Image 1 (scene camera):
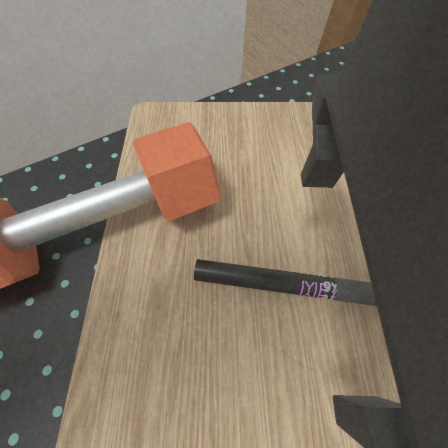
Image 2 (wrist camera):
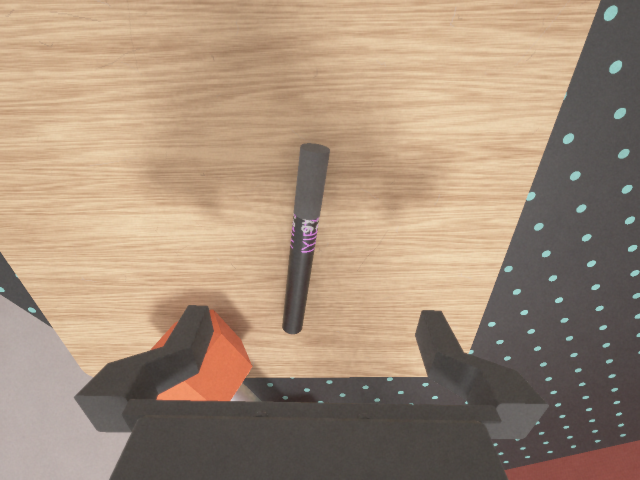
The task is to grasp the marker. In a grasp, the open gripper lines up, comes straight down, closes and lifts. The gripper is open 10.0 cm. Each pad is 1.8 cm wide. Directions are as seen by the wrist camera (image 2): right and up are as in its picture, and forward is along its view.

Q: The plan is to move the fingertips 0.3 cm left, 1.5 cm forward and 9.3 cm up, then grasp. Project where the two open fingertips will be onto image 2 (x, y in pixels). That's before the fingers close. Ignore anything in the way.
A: [215, 136] and [403, 141]

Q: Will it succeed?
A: Yes
